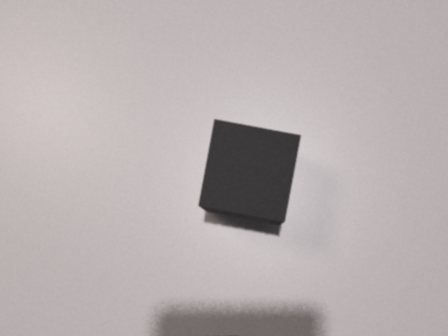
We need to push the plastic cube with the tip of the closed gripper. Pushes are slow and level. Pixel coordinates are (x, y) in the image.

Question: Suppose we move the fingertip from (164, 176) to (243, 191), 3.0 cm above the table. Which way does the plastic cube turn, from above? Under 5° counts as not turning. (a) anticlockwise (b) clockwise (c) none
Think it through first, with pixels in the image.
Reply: In the image, it goes mostly right.
The center of mass is at (249, 176).
The push's line passes below the center of mass.
Pushing right, below the center of mass, turns it counterclockwise.
Answer: a
